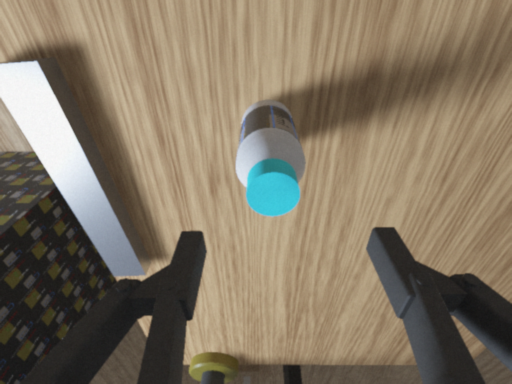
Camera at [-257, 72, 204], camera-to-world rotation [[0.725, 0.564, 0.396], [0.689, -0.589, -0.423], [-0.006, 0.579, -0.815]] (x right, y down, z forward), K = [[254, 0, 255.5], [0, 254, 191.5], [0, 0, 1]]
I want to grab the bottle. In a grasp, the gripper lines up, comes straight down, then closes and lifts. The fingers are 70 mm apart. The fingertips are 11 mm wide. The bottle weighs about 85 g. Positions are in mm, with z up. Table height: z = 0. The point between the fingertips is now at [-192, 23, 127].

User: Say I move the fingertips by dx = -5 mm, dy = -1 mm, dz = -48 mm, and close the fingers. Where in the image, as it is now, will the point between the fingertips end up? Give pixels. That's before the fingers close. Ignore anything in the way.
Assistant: [271, 175]

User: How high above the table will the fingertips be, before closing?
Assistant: 79 mm

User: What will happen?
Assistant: It's held firmly, and lifts cleanly.

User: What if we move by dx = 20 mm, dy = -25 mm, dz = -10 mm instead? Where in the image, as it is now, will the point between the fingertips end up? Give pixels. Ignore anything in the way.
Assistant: [276, 268]

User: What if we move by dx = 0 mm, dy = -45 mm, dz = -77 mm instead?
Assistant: [232, 195]
